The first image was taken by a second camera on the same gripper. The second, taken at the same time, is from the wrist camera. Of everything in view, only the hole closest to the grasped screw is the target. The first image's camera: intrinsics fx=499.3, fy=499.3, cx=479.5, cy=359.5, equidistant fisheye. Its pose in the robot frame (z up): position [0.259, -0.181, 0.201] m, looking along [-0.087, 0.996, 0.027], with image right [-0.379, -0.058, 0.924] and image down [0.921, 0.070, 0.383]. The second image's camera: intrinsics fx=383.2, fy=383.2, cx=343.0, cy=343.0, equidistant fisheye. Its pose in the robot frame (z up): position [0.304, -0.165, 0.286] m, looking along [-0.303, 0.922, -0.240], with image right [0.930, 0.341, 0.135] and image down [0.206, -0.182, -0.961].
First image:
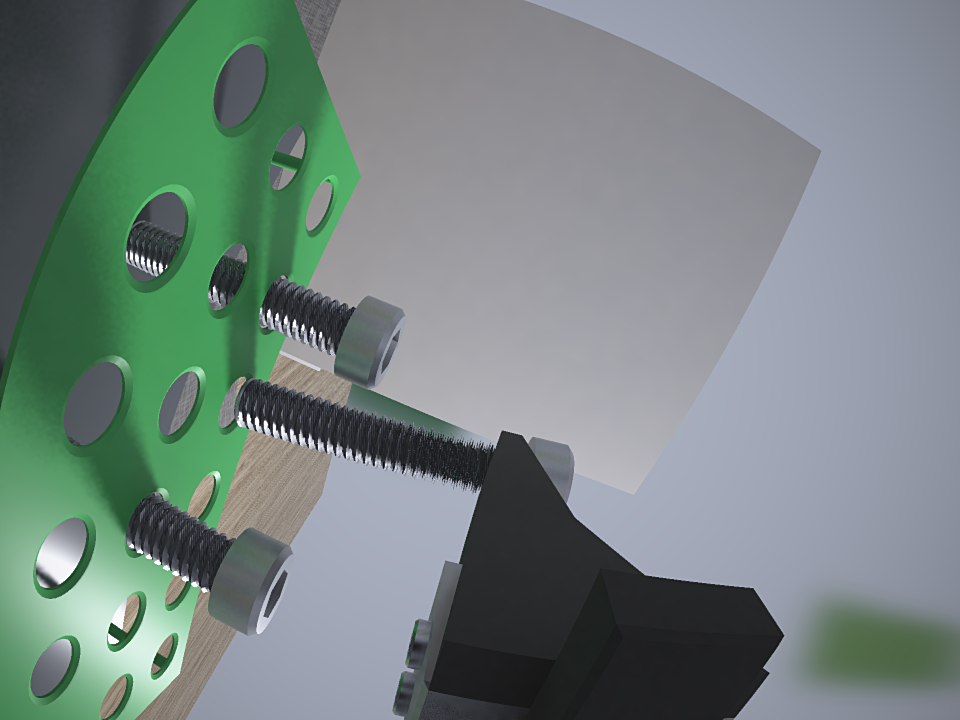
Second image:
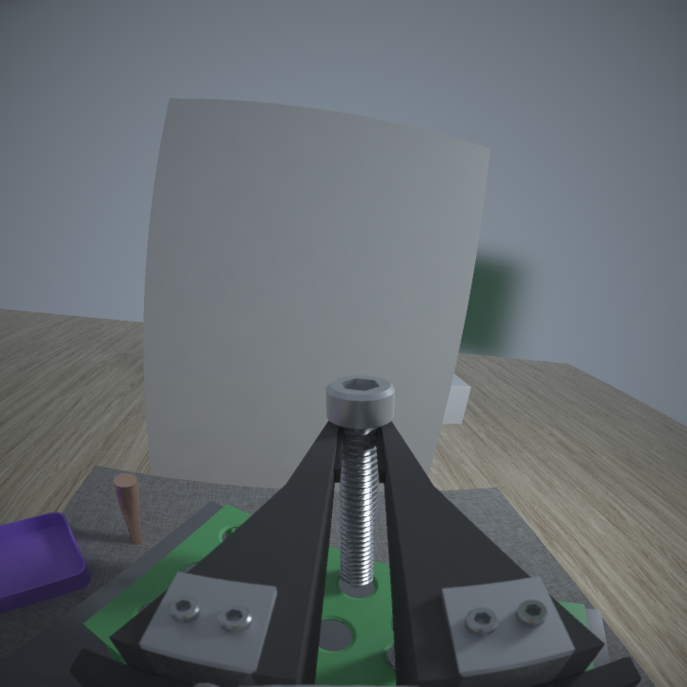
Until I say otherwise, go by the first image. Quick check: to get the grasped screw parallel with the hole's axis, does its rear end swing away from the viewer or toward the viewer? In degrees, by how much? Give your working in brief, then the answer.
If it were straight, the grasped screw would be seen about 69° from end-on
It's seen about 66° from end-on
Its rear end leans 69 - 66 = 3° toward the viewer, so its tip points away from the viewer
=> Away, 3°
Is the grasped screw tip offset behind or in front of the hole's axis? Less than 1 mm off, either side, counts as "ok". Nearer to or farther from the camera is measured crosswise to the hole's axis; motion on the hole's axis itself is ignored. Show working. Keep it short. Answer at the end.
The first image: tip at (245, 401), hole at (236, 404)
The second image: tip at (356, 576), hole at (357, 583)
Let g be the gap along the axis, d the offset away from the first image's camera, and s the offset downward in the first image
s ≈ -2.0 mm
In the first image it looks 2.2 mm out along the axis: 0.93 g + 0.38 d = 2.2
In the second image it looks 3.4 mm out along the axis: 0.66 g + 0.71 d - 0.24 s = 3.4
Solving: g = 1.1 mm, d = 3.1 mm
=> Behind
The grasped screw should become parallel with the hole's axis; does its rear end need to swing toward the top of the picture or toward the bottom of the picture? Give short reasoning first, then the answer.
Tip at (245, 401)
50 mm back along its center line: (401, 447)
If it were straight, that would be at (395, 469)
The difference has a component of 22.6 px toward the top of the picture
At about 3.45 px/mm, that's 22.6 / 3.45 = 6.6 mm
Its rear end leans asin(6.6 / 50) = 8° that way, so its tip points toward the bottom of the picture
=> Down
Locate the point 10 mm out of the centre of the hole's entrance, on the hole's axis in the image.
(264, 417)
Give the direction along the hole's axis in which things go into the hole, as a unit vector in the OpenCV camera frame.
[-0.92, -0.38, -0.03]
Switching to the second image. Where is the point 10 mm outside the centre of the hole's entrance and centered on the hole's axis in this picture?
(360, 570)
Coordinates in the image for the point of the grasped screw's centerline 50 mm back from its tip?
(358, 494)
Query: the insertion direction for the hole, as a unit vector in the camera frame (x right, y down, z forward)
[-0.14, 0.96, 0.24]
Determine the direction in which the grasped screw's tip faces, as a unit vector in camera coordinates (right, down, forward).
[0.00, 0.98, 0.22]
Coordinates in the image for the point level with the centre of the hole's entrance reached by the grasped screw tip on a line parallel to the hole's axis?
(356, 578)
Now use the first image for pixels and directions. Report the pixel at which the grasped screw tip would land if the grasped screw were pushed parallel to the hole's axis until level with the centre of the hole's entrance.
(242, 399)
